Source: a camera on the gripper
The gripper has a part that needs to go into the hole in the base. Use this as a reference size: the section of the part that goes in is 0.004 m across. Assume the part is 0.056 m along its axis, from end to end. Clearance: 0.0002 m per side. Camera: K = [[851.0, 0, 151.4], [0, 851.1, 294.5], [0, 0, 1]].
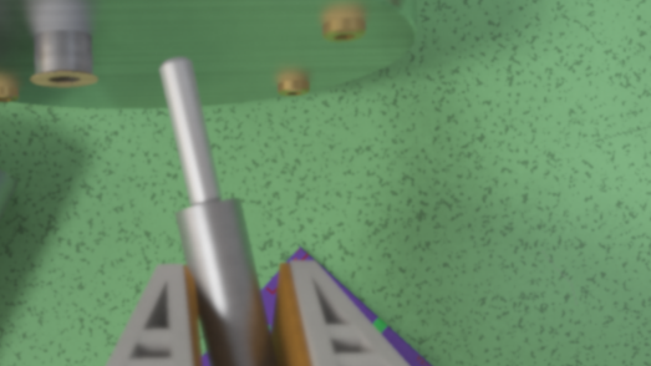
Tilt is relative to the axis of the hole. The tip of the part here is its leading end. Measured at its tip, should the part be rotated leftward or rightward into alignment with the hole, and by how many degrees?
Rightward, 12°

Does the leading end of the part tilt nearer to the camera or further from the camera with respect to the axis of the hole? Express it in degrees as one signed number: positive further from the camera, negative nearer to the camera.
+1

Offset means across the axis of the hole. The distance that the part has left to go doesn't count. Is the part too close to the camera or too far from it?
Too close

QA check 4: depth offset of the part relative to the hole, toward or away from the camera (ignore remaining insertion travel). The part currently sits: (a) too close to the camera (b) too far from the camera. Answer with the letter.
a

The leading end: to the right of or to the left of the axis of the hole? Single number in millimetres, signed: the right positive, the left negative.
+14

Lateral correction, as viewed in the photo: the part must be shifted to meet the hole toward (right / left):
Left

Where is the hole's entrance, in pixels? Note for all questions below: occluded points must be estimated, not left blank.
(64, 79)

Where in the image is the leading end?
(174, 60)

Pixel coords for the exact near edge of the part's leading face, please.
(175, 57)

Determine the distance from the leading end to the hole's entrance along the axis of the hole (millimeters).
0

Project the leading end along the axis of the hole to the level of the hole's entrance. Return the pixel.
(174, 57)

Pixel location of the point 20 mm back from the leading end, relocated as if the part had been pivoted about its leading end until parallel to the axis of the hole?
(178, 225)
